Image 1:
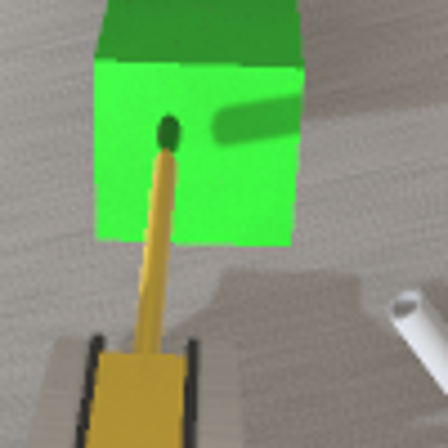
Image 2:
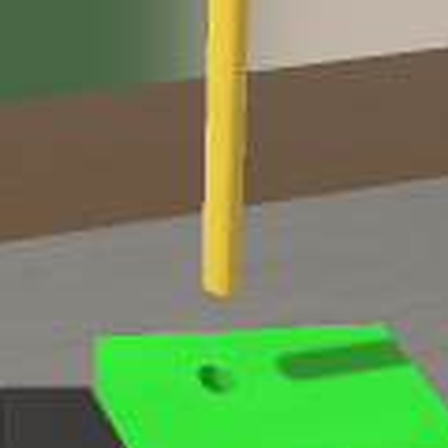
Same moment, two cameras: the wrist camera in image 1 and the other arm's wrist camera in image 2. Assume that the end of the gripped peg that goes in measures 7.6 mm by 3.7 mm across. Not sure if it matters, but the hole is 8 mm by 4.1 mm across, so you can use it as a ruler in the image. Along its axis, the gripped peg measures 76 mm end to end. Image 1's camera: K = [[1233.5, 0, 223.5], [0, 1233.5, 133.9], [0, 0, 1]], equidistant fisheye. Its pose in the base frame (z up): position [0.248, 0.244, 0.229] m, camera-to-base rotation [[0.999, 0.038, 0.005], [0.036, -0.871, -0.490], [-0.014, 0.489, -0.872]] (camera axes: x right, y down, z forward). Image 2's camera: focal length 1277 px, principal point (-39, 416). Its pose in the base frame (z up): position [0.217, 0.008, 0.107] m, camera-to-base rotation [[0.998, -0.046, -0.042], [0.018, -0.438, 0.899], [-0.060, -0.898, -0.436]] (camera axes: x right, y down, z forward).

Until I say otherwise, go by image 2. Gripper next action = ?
It's lined up and straight, so slide it straight in.
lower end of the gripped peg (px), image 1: (165, 169)
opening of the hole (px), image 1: (169, 135)
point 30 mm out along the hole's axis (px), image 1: (159, 233)
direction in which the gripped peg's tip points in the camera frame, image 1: [0.01, -0.49, 0.87]
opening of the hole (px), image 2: (218, 378)
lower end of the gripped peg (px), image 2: (220, 285)
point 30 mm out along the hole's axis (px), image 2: (226, 113)
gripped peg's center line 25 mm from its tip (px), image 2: (227, 52)
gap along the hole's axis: 11 mm
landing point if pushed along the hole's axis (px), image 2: (217, 378)
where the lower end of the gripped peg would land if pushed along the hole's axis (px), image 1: (169, 136)
